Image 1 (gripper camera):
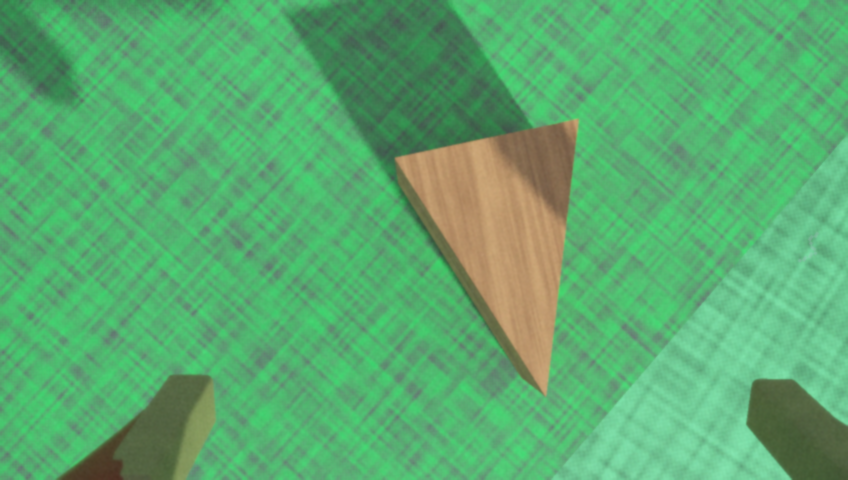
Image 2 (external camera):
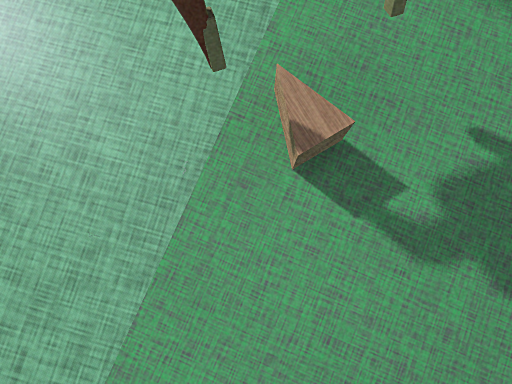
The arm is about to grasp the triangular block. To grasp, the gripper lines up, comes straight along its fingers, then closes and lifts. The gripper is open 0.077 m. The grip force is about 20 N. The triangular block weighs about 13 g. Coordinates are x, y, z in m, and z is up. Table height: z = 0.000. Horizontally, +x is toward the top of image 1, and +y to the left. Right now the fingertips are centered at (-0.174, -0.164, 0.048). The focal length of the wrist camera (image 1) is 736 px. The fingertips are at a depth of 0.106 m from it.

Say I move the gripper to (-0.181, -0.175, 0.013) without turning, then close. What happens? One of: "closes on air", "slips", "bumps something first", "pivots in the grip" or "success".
closes on air
